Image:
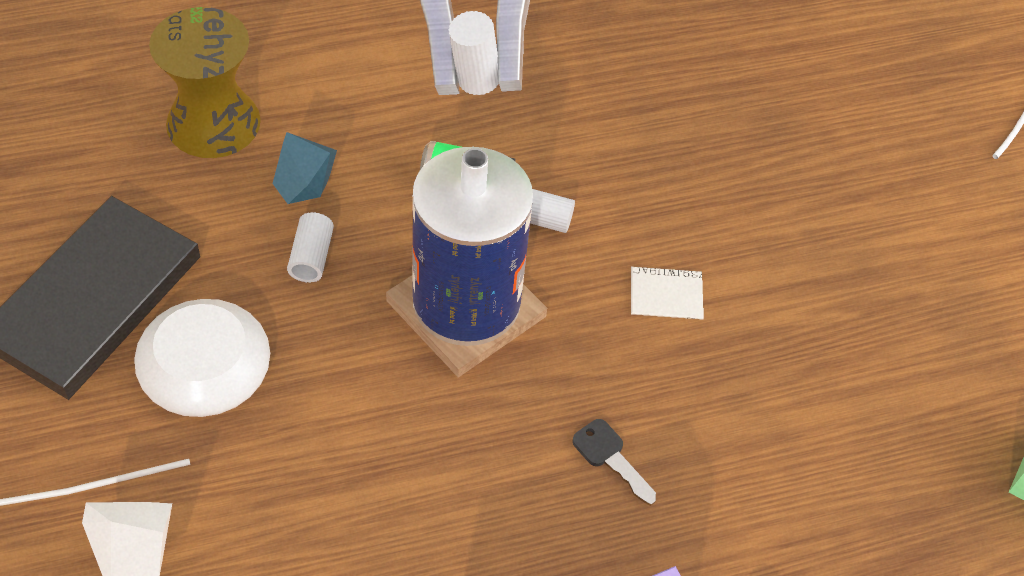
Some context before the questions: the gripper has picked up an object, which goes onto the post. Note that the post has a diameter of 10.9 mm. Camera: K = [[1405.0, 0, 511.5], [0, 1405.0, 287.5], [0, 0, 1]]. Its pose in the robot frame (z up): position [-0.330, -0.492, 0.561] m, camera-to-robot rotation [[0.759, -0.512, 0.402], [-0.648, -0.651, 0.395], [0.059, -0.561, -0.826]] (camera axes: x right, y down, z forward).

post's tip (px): [475, 158]
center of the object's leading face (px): [479, 77]
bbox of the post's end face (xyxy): [461, 148, 488, 168]
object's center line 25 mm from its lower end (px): [472, 36]
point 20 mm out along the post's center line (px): [477, 126]
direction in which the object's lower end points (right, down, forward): [0.08, 0.49, 0.87]
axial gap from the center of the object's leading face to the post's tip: 42 mm
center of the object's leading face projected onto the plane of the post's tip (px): [475, 146]
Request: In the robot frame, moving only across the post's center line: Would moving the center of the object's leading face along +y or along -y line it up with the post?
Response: -y
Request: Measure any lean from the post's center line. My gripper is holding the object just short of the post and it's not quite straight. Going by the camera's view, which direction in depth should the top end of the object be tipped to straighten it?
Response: Away from the camera
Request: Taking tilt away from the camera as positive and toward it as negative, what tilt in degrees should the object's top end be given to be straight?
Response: +5°
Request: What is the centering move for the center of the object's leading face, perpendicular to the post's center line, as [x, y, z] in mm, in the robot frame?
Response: [-4.0, -4.8, 0.0]
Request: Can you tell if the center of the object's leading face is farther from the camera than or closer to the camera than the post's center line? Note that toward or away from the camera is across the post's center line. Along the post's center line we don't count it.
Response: farther
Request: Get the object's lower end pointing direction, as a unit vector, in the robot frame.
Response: [0.16, -0.03, -0.99]
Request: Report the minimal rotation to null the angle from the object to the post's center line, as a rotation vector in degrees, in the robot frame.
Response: [2, 9, 0]
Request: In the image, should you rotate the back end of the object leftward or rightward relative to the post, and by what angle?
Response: Rightward, 8°
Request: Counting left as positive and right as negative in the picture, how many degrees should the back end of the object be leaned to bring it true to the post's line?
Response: -8°
